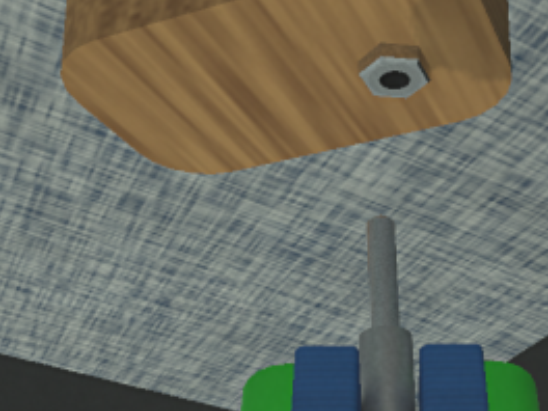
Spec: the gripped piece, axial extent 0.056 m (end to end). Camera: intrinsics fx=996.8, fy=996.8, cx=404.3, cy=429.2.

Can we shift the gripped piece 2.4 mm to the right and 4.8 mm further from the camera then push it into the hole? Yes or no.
No. Tilt the gripped piece's back end 6.0° further from the camera, pivoting on its leading end. Then make that move, and push it straight in.
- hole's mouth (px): [394, 80]
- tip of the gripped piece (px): [380, 220]
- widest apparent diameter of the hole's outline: 31 px
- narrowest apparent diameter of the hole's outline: 19 px
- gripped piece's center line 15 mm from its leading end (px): [384, 317]
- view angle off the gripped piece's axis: 57.1°
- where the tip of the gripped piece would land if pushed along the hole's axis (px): [378, 60]
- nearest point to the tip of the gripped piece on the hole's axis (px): [397, 236]
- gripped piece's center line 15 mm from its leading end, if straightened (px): [381, 322]
